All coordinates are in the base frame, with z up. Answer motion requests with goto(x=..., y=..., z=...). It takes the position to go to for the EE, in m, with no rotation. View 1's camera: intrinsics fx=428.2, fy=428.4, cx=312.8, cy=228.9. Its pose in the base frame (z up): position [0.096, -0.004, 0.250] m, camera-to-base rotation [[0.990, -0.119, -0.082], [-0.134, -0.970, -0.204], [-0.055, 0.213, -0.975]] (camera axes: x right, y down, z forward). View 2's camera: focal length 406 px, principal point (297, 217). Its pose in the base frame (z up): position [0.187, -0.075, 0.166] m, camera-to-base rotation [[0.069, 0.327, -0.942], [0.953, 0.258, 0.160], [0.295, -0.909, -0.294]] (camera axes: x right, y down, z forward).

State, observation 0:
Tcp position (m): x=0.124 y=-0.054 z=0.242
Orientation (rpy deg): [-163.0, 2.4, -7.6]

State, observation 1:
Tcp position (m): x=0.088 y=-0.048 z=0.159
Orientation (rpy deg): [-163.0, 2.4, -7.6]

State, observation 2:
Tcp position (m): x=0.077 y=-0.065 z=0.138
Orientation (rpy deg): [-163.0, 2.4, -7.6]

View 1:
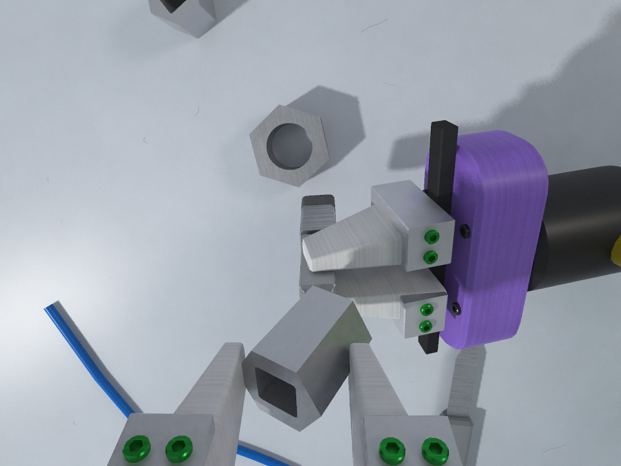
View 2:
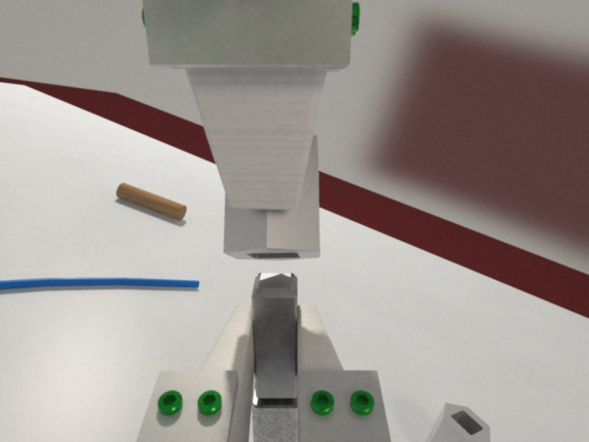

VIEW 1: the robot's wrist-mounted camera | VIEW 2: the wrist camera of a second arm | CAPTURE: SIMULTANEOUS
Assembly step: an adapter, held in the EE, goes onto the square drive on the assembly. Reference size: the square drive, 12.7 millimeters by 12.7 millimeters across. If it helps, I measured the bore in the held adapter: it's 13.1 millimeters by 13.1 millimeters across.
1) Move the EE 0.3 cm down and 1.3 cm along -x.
goto(x=0.064, y=-0.065, z=0.135)
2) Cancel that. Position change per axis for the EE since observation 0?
x=-0.047 y=-0.011 z=-0.104
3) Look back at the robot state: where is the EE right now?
x=0.077 y=-0.065 z=0.138
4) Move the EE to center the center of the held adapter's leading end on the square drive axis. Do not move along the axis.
goto(x=0.072, y=-0.065, z=0.138)
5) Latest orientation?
[-163.0, 2.4, -7.6]
